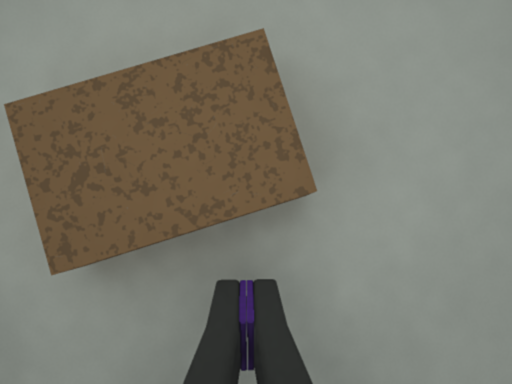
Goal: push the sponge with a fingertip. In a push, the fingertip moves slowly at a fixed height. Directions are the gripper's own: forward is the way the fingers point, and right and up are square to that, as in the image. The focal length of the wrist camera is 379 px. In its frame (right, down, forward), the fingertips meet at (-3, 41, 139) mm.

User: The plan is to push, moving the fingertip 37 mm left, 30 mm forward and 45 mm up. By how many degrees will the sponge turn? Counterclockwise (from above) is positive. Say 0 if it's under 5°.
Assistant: -19
